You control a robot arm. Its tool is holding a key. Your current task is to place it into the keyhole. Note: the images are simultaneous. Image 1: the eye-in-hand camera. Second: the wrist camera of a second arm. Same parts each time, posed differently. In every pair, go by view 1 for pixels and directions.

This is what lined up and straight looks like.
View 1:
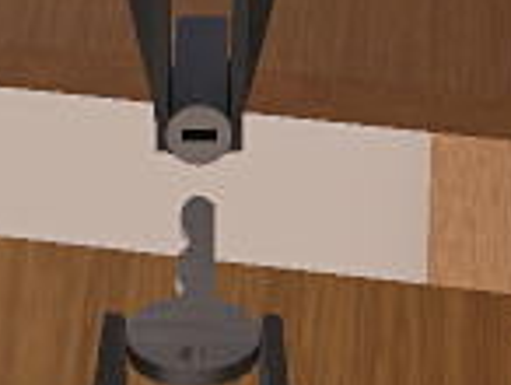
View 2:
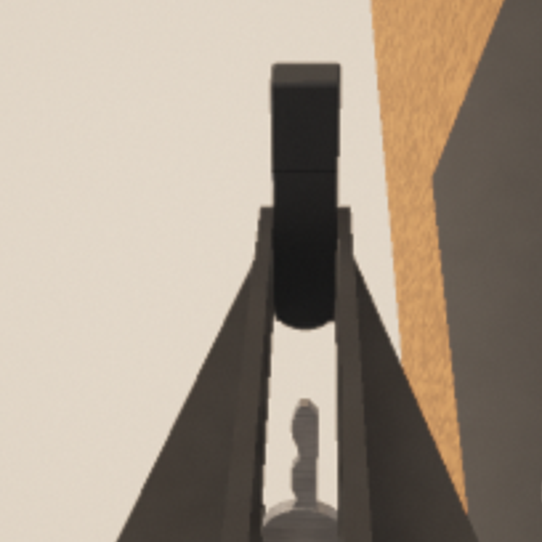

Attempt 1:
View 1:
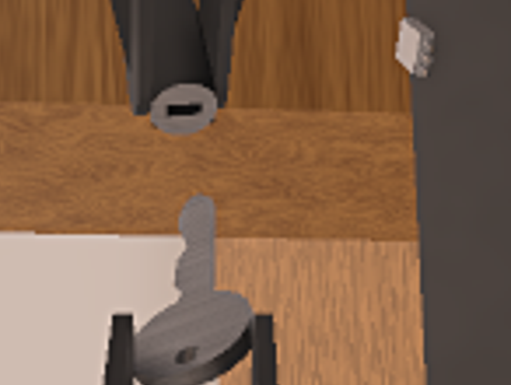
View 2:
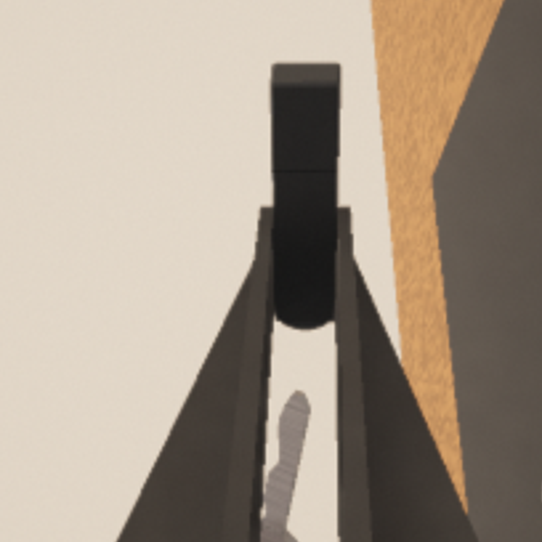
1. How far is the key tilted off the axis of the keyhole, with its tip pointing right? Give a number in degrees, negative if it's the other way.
6
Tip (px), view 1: [196, 201]
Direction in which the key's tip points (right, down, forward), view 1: [0.08, -0.59, 0.81]

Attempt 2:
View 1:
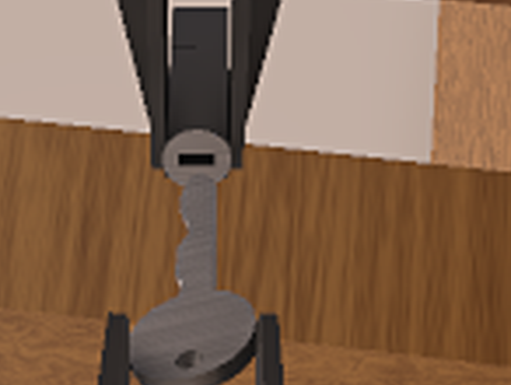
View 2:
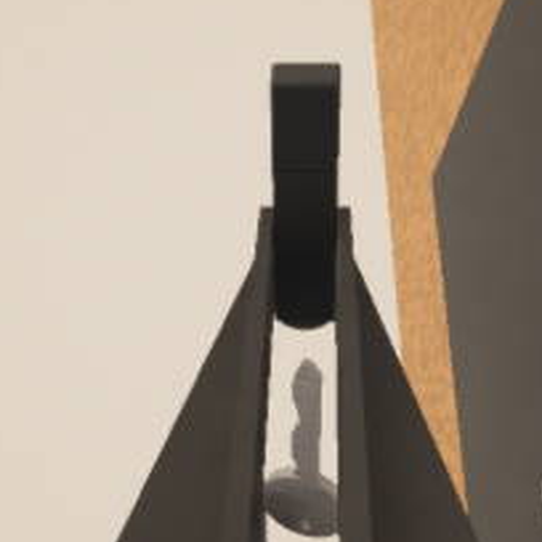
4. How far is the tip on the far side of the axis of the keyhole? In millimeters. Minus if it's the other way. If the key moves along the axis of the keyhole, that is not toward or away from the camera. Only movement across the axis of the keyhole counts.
-3.2
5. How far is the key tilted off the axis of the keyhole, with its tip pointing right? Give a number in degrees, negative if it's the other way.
0
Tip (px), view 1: [198, 179]
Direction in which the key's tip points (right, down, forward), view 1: [0.08, -0.66, 0.74]

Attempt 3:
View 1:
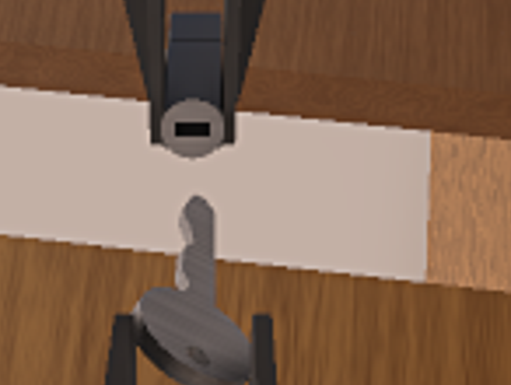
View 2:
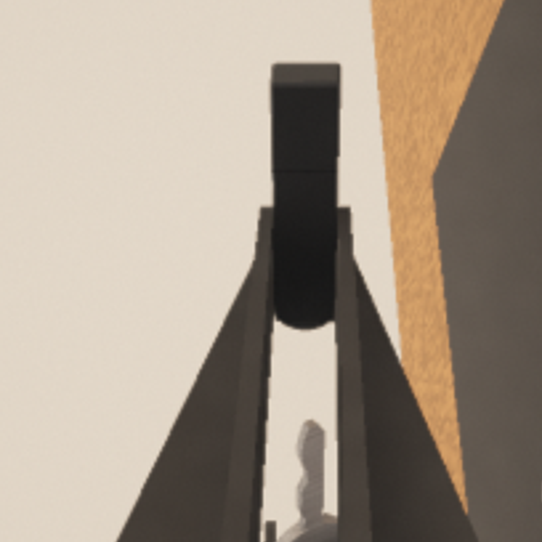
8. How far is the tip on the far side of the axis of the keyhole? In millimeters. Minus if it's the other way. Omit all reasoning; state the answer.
-1.2
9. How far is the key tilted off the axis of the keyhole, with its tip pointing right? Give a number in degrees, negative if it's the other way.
0
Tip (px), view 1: [197, 201]
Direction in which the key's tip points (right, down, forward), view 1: [0.08, -0.59, 0.81]

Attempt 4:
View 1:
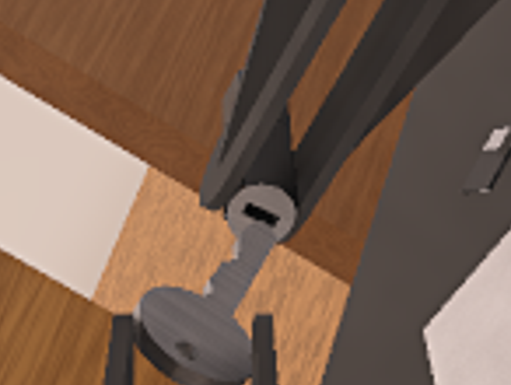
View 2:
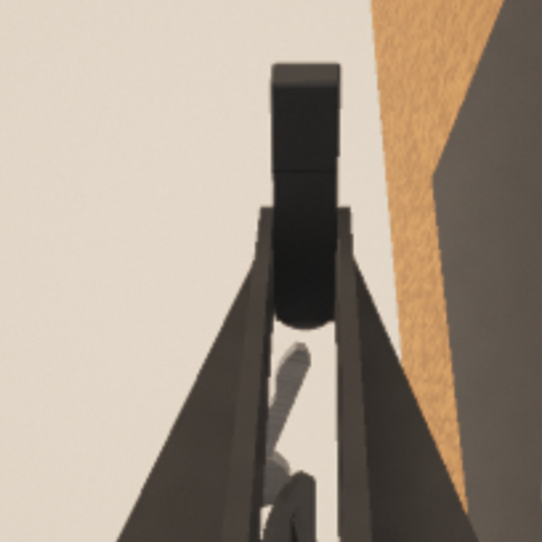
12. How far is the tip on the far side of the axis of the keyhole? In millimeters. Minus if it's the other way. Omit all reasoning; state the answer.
-1.9
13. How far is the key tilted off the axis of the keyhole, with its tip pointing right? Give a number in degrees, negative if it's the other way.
14
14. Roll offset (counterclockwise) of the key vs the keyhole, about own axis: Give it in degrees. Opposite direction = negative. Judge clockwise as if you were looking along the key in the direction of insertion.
-2
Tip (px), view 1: [262, 228]
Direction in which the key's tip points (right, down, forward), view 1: [0.33, -0.48, 0.81]
